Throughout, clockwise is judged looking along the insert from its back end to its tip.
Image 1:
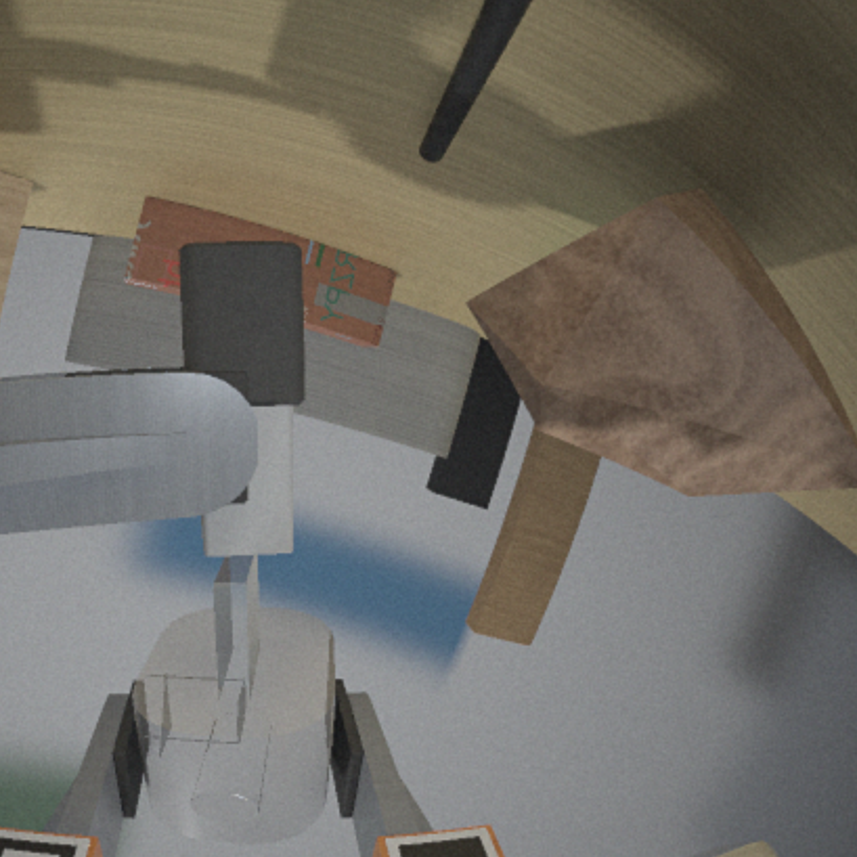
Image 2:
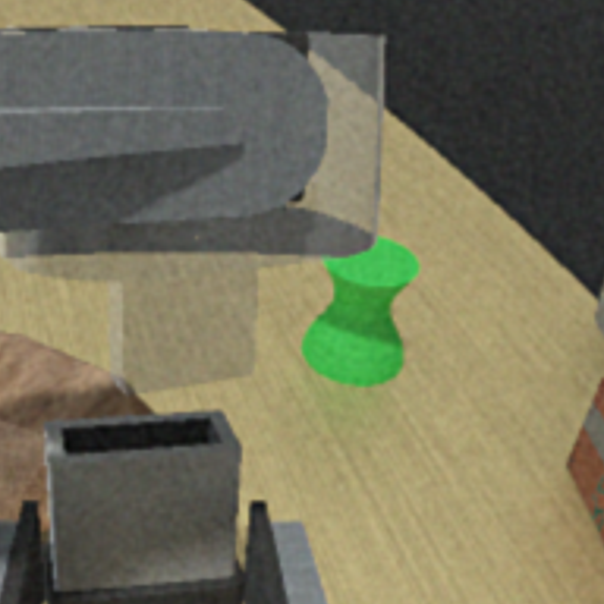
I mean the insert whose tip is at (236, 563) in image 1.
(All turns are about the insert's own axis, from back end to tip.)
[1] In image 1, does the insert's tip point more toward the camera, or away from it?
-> toward
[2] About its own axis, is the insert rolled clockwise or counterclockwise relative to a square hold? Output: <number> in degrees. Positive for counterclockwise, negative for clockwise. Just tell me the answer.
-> +8
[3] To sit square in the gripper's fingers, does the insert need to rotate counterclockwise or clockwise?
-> clockwise
